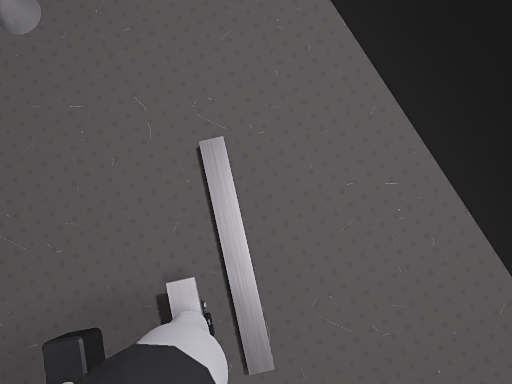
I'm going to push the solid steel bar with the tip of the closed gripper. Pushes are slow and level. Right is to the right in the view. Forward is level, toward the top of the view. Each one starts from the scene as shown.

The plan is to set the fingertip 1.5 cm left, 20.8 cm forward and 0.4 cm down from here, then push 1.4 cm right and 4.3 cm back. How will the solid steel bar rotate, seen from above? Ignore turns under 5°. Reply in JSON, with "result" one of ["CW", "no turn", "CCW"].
{"result": "no turn"}

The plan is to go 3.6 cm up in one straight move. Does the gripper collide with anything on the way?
No

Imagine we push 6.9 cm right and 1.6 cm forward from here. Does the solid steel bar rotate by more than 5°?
Yes
